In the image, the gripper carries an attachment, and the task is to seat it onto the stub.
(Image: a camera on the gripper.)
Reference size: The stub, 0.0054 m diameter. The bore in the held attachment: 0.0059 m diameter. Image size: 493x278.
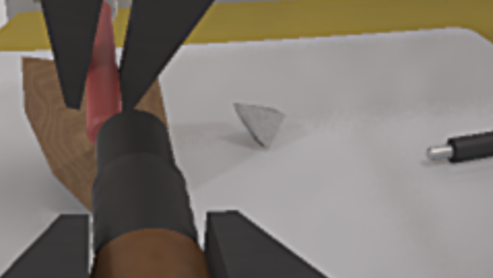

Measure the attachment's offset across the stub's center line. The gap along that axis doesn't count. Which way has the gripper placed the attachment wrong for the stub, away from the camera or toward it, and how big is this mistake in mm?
Toward the camera, 2.9 mm.
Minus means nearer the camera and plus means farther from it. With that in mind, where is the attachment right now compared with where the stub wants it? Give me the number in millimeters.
-2.9 mm
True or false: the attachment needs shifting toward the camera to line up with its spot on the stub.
False
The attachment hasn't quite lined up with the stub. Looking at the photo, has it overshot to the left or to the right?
It has overshot to the right.
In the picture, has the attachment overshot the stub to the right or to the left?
It has overshot to the right.
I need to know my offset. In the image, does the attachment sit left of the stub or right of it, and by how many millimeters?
Right of it, 3.6 mm
